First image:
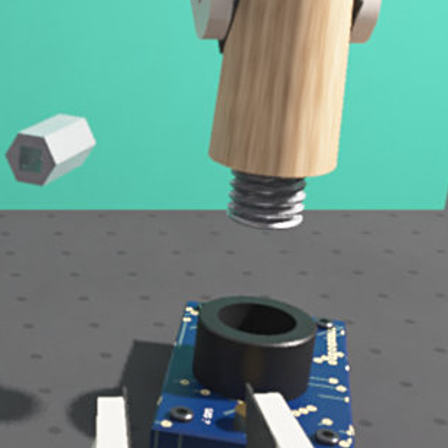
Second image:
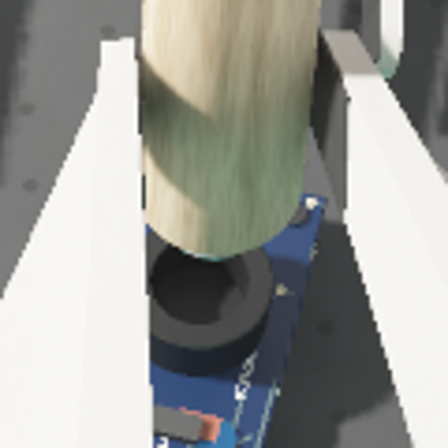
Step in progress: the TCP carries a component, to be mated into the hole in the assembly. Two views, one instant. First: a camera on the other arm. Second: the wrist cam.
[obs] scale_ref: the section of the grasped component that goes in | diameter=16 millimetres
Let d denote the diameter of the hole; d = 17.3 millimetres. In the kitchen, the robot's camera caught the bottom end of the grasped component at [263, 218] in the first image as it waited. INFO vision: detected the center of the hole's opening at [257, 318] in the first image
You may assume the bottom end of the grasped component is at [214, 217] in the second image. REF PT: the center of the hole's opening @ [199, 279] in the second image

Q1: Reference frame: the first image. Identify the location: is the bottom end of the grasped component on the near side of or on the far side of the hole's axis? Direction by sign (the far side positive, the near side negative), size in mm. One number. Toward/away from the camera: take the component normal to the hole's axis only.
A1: -0.6
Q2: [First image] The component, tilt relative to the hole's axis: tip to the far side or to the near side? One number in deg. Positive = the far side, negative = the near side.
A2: 0.0
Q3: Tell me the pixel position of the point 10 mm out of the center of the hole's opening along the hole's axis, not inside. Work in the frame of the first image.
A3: [262, 276]
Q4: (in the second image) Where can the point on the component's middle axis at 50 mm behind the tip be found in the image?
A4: [229, 42]
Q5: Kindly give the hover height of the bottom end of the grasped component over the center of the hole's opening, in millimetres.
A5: 23.5 mm
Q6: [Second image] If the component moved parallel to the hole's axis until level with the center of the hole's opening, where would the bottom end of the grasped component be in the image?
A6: [208, 278]
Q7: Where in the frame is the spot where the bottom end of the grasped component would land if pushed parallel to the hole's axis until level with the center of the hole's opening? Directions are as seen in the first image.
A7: [250, 318]
